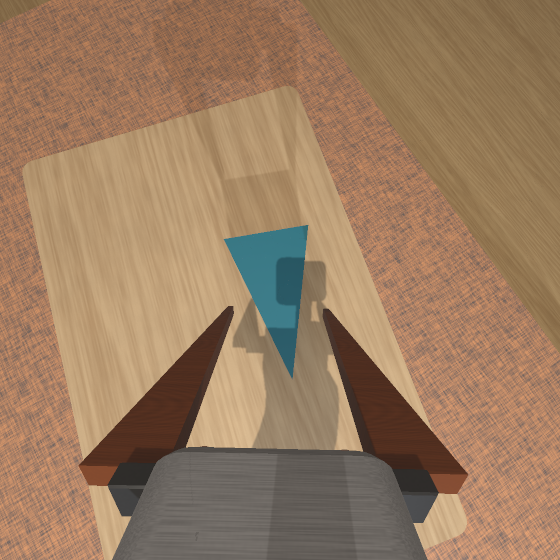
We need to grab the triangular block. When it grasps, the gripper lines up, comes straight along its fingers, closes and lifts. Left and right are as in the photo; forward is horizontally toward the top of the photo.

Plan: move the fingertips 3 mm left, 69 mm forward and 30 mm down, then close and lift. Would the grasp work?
No
